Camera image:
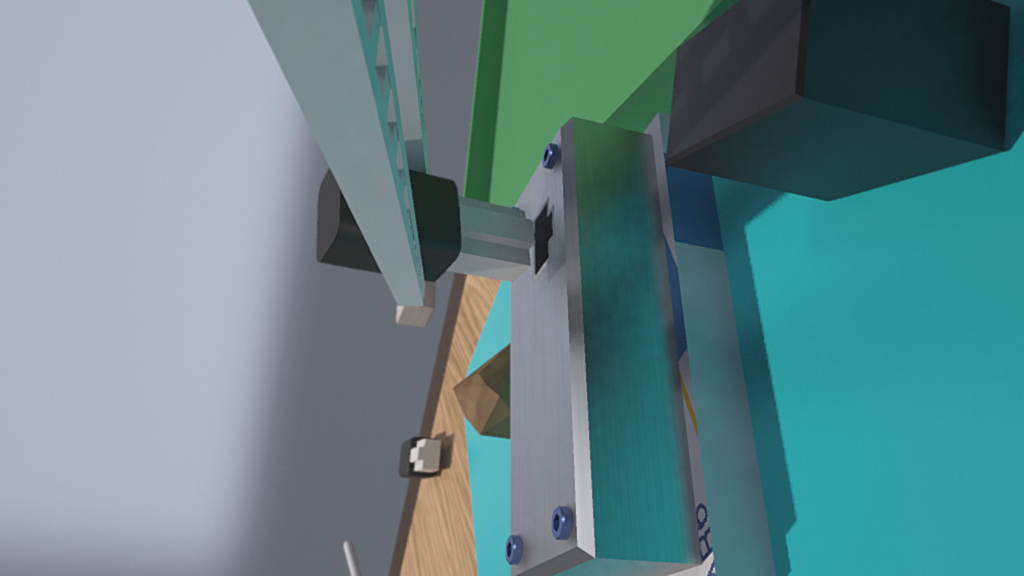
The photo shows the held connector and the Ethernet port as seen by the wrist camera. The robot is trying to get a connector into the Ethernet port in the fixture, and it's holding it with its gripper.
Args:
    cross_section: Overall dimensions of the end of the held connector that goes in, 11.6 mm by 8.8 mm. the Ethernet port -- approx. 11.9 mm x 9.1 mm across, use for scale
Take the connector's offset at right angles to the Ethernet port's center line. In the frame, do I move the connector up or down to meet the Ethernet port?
up
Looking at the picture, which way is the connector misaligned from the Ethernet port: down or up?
Down
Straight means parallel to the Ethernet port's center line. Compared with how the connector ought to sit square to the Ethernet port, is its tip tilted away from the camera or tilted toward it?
Away from the camera
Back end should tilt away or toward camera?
away
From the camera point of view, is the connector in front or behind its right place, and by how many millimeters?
Behind, 2.7 mm
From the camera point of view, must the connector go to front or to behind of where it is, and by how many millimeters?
To front, 2.7 mm
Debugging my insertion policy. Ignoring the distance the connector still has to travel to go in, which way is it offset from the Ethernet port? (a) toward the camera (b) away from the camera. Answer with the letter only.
b
